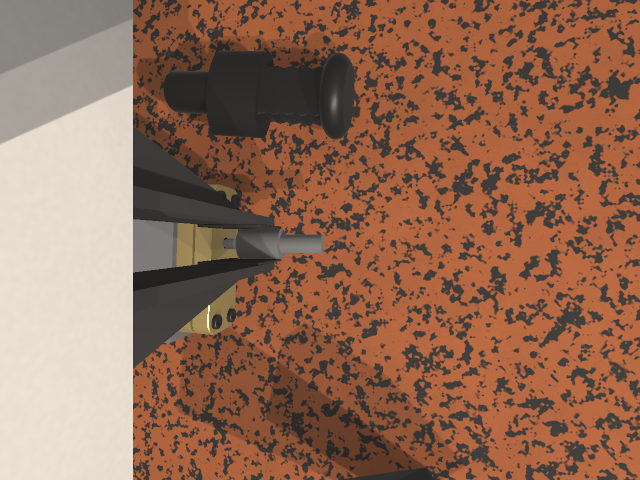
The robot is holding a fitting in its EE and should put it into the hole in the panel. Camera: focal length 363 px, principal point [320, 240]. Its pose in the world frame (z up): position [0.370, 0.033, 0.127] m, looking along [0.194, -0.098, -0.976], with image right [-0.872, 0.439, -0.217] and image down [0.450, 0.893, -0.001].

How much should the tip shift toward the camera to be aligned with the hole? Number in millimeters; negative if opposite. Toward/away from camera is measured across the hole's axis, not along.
-9
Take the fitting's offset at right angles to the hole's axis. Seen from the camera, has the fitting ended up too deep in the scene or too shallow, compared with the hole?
Too shallow
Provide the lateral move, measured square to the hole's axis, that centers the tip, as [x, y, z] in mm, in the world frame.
[0.0, 0.0, -8.6]
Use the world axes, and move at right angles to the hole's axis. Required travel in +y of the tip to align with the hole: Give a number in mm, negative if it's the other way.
0
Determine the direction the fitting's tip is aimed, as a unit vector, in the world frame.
[0.89, -0.45, 0.03]
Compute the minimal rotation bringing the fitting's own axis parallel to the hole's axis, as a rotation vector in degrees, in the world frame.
[1, 2, -2]
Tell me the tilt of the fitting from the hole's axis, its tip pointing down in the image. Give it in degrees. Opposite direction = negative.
2
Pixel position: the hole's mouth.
[225, 243]
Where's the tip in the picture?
[222, 243]
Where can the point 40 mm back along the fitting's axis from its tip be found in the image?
[319, 243]
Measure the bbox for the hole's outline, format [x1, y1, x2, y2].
[222, 237, 228, 248]
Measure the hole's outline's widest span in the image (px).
11 px
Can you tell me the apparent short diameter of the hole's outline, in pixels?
5 px
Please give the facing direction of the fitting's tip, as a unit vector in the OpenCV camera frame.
[-0.98, 0.00, 0.19]
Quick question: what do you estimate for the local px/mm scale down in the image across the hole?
2.3
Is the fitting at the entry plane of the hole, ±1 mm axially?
no
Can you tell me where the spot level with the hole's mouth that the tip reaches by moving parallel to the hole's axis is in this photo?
[215, 243]
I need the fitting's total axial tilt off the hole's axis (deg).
3°
